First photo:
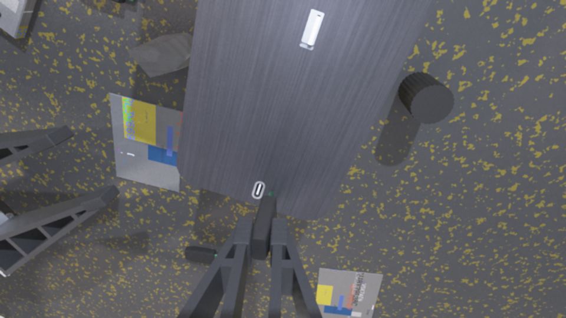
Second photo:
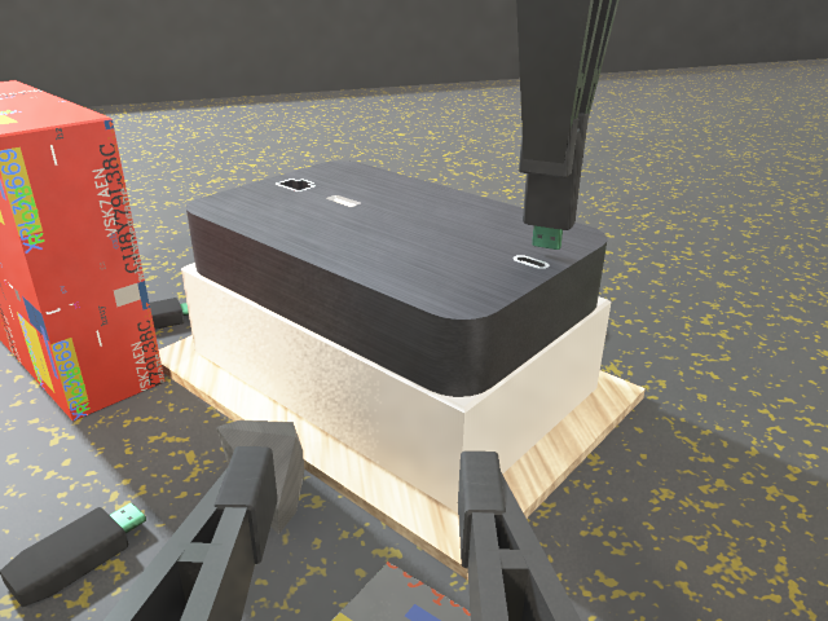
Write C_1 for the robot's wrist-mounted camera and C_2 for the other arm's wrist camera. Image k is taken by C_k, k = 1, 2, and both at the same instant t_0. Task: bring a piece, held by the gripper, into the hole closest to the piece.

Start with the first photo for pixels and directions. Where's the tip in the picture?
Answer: (271, 198)
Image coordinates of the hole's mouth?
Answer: (258, 190)
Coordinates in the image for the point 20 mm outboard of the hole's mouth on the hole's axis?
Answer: (249, 217)
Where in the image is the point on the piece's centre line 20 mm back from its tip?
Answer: (264, 226)
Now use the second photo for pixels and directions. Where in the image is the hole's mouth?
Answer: (530, 261)
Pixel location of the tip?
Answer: (546, 246)
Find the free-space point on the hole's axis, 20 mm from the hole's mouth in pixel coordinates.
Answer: (537, 193)
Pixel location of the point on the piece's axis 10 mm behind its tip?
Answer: (549, 213)
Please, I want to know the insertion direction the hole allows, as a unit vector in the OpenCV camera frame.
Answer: [-0.01, 0.88, 0.48]
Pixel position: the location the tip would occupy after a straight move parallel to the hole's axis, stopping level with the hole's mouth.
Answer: (545, 254)
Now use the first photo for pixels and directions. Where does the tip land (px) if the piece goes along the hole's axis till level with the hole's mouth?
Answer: (272, 195)
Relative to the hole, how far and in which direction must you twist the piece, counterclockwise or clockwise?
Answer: Twist it 17° clockwise.
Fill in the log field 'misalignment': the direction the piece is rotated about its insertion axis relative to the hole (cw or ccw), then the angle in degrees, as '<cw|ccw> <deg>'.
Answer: ccw 17
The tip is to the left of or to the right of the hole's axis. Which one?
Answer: Right
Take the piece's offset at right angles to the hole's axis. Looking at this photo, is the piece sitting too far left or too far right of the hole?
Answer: It's sitting too far right.
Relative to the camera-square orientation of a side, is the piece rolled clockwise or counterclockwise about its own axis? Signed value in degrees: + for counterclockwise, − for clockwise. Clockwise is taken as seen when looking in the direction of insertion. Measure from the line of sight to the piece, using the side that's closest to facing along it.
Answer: 11
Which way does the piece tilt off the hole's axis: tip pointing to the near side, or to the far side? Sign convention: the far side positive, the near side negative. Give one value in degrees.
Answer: 1
